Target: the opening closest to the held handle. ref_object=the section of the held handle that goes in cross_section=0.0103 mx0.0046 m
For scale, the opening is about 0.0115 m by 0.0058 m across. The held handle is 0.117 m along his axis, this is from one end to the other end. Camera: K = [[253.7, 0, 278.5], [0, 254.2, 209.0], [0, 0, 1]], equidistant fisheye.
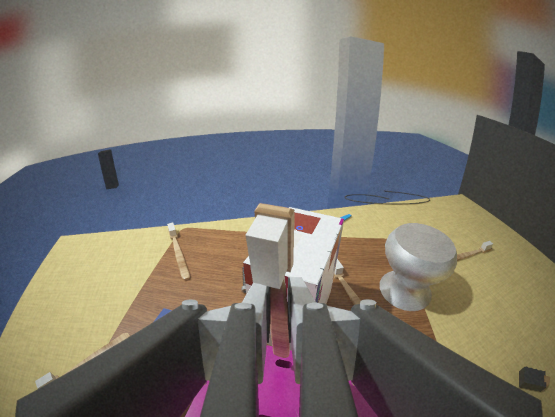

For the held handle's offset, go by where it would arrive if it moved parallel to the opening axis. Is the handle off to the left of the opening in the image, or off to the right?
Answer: It's off to the left.

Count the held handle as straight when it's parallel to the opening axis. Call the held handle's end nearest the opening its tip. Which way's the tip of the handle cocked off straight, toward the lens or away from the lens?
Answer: Away

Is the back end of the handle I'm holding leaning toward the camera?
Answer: Yes.

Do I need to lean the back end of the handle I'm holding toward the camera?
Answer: No.

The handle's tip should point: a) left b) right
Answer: a

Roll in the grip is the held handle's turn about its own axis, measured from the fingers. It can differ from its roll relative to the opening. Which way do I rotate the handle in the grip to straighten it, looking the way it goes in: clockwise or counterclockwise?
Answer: counterclockwise
